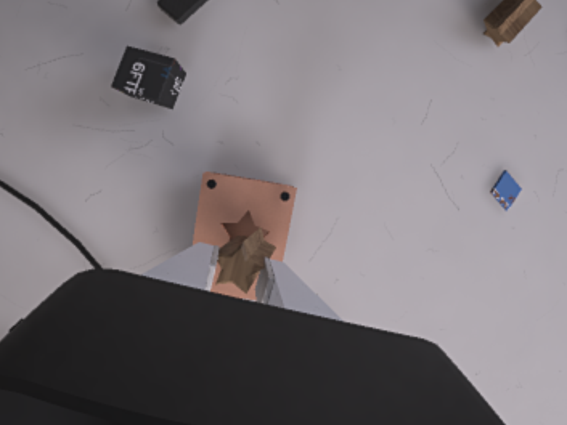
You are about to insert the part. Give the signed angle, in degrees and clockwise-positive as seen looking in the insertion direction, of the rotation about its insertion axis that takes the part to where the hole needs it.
-4.9°

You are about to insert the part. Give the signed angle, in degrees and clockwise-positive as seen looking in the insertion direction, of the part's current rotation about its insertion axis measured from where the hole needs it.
+4.9°

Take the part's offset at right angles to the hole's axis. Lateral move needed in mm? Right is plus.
-6.0 mm

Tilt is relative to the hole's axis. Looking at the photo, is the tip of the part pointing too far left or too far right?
It's pointing too far right.

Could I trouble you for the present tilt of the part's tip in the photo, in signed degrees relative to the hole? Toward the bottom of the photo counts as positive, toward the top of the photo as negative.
+3.1°

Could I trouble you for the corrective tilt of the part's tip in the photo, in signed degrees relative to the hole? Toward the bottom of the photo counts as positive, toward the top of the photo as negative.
-3.1°

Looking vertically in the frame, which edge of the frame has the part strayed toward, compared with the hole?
The bottom edge
